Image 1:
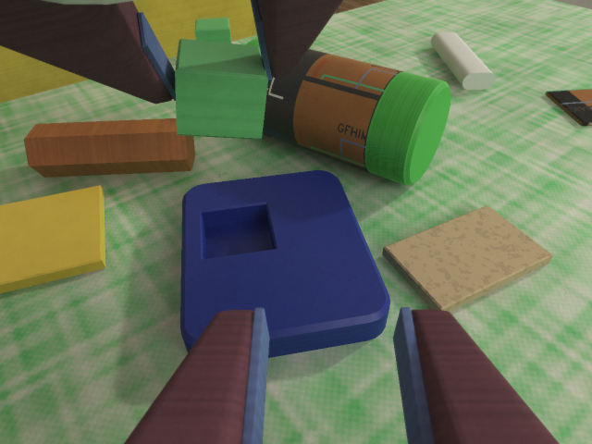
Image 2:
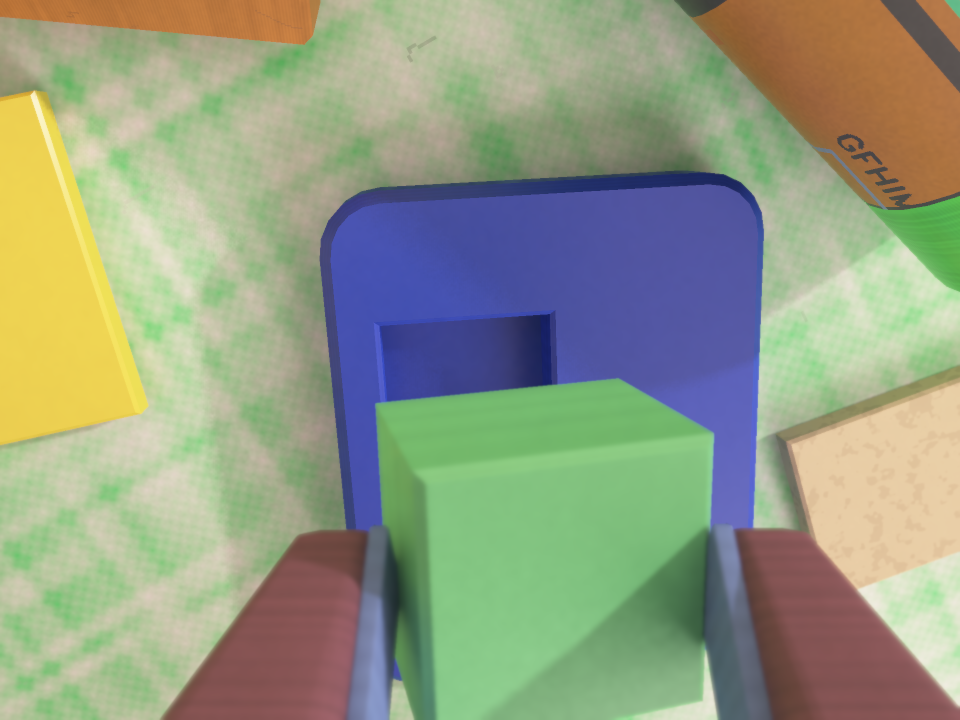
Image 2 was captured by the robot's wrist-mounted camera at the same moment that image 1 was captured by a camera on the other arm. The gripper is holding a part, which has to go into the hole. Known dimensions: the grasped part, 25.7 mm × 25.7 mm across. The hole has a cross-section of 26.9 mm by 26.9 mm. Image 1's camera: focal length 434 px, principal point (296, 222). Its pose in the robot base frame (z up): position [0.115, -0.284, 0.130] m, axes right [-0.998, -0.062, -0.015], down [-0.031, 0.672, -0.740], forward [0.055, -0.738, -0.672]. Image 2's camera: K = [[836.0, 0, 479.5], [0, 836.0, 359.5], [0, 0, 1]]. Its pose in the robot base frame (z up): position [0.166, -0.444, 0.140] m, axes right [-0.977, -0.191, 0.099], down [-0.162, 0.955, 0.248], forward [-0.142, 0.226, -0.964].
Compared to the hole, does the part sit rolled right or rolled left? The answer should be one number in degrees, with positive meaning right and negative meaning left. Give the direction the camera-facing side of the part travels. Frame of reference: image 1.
-1
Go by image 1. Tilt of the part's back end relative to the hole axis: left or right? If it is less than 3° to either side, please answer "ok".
right
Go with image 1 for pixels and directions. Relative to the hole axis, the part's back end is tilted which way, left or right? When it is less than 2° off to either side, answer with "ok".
right
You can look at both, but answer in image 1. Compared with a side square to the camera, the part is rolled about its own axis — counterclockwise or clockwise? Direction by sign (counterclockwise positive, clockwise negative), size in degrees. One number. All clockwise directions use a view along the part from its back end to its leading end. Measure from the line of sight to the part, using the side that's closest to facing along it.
3
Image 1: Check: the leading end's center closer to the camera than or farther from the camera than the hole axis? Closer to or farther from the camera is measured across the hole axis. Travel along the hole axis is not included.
farther
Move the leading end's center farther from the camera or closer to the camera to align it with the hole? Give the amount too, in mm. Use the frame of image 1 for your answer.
3 mm closer
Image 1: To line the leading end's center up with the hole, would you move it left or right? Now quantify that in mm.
1 mm right
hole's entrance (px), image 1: (236, 228)
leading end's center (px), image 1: (218, 119)
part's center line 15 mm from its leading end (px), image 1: (220, 74)
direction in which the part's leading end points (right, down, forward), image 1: [-0.15, 0.76, 0.63]
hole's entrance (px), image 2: (470, 403)
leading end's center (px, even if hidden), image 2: (501, 505)
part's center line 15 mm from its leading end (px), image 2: (550, 569)
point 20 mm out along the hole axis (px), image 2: (483, 446)
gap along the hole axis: 47 mm
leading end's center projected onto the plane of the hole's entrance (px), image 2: (465, 384)
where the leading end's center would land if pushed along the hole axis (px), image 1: (234, 223)
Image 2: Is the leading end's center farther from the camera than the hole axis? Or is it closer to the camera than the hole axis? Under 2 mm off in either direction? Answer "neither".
closer
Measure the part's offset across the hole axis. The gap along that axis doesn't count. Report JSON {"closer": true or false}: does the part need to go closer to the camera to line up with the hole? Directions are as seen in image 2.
{"closer": false}
